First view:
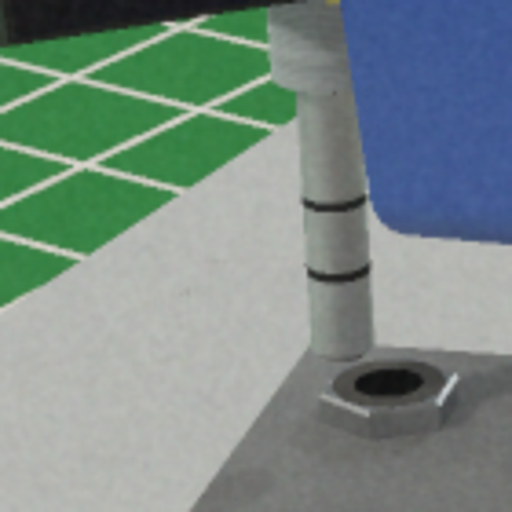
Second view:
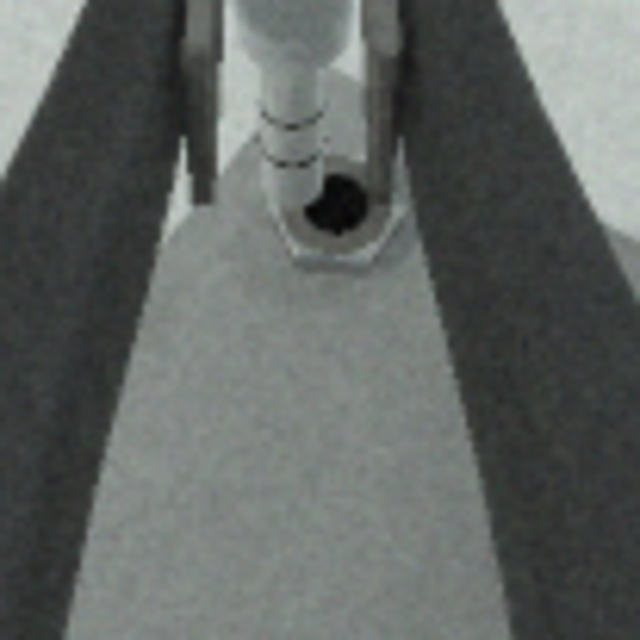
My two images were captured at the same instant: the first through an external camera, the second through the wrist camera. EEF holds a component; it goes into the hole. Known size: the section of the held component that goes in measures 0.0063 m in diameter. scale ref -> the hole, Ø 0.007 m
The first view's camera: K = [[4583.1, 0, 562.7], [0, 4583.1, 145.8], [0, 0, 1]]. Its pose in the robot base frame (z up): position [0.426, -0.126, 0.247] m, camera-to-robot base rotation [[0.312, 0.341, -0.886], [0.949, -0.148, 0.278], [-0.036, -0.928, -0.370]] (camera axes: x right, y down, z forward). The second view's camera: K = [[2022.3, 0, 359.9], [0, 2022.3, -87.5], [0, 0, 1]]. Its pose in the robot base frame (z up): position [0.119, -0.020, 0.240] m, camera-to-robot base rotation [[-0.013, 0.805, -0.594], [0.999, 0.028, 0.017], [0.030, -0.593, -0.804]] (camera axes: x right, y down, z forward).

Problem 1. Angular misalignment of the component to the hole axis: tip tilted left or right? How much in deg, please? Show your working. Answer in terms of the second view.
Tip at (291, 185)
30 mm back along its center line: (292, 21)
If it were straight, that would be at (292, 21)
The difference has a component of 0.0 px right
At about 11.25 px/mm, that's 0.0 / 11.25 = 0.0 mm
Its tail end leans asin(0.0 / 30) = 0° that way
=> 0 deg
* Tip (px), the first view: (343, 353)
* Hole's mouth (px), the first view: (388, 383)
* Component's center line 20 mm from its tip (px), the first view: (332, 167)
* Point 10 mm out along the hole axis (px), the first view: (383, 292)
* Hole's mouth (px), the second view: (336, 204)
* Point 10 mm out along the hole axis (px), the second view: (338, 156)
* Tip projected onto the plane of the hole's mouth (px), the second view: (291, 205)
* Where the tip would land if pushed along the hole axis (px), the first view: (345, 391)
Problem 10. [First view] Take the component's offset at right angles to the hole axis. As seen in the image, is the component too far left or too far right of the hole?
Too far left
